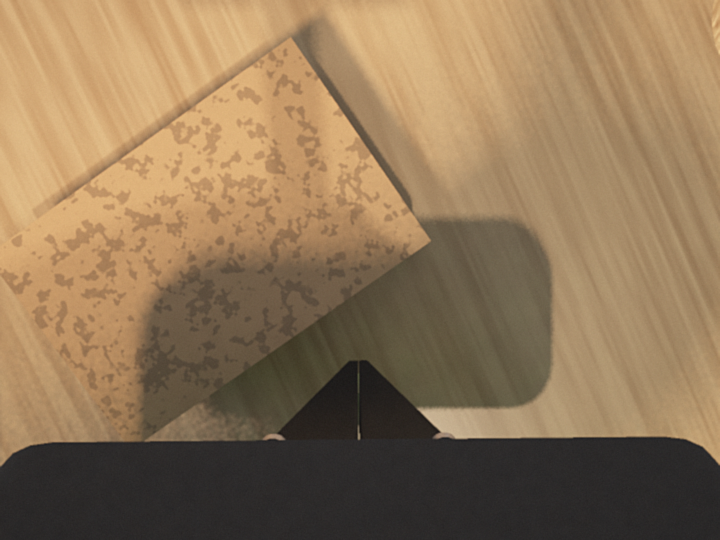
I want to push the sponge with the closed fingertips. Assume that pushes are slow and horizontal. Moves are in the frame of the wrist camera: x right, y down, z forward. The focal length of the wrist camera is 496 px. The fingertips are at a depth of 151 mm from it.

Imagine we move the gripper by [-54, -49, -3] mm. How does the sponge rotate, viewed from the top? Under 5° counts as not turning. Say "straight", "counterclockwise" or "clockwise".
straight
